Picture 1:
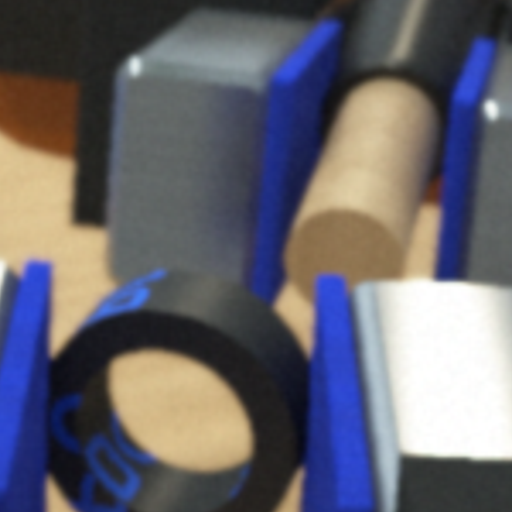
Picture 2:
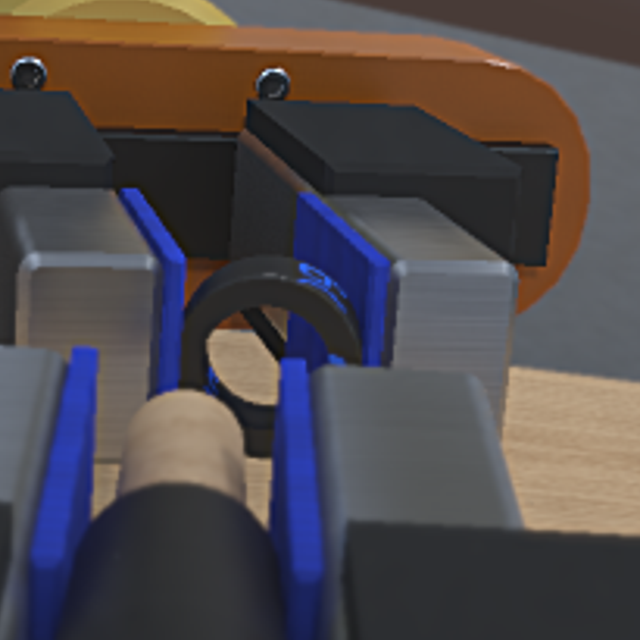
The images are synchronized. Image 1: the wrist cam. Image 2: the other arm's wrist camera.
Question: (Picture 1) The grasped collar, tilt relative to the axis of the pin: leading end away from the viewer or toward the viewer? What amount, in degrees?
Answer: 3 deg away
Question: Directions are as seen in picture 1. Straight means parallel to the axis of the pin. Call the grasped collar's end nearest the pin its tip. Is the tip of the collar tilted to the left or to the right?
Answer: The tip is tilted to the right.
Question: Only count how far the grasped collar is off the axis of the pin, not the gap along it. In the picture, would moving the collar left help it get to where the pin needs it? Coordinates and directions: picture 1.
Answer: No
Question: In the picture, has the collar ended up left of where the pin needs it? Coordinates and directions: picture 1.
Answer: Yes
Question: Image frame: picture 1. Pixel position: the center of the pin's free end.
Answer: (344, 263)
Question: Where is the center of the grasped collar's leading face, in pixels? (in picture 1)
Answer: (193, 391)
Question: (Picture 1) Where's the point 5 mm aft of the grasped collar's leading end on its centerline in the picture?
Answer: (173, 420)
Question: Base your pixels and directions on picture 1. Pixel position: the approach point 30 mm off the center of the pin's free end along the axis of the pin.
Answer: (283, 446)
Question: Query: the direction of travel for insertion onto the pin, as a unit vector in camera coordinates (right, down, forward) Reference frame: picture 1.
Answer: [0.18, -0.40, 0.90]
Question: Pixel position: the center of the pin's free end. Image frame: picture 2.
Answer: (184, 448)
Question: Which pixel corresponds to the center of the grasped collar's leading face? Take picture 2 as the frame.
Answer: (265, 369)
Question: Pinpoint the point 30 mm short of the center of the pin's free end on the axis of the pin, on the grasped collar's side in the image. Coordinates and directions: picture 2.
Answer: (189, 360)
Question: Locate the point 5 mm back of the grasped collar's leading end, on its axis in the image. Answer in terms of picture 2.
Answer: (268, 353)
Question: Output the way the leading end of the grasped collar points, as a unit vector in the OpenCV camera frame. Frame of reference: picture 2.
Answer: [-0.04, 0.27, -0.96]
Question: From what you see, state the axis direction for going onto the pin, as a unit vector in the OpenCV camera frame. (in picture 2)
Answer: [0.04, 0.21, -0.98]
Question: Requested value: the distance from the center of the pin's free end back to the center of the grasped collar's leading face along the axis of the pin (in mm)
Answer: 25.5
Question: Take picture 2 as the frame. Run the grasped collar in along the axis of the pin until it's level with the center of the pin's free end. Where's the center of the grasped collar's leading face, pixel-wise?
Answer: (273, 444)
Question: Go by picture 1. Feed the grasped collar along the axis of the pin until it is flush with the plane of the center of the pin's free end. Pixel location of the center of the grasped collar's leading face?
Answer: (256, 243)
